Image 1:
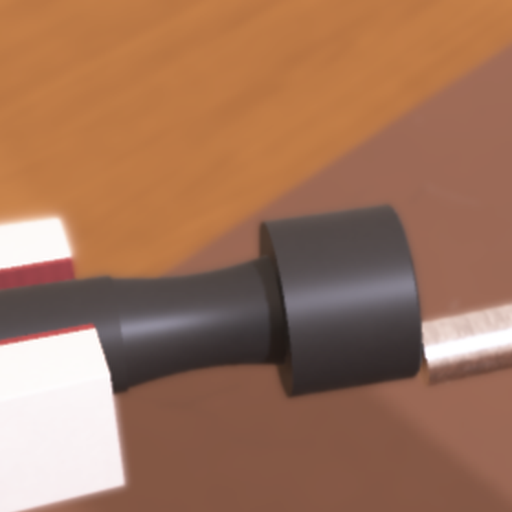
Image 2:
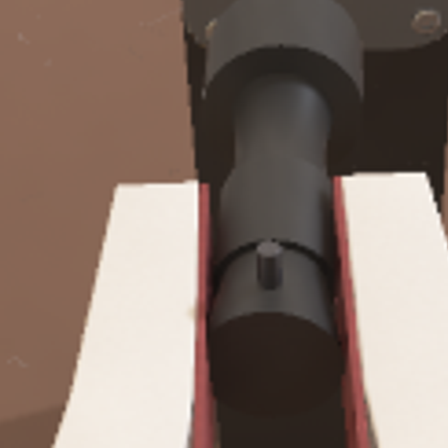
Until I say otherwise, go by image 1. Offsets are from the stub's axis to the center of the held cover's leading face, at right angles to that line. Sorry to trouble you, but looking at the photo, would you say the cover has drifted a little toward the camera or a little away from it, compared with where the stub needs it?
toward

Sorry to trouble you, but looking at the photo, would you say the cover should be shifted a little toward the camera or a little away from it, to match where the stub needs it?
away

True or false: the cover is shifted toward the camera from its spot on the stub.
True

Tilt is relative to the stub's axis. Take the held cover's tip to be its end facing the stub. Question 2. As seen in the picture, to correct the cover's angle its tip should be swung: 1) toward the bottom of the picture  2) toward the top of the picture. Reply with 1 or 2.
2

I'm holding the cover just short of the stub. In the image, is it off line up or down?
up

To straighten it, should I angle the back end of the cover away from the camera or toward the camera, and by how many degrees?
Toward the camera, 2 degrees
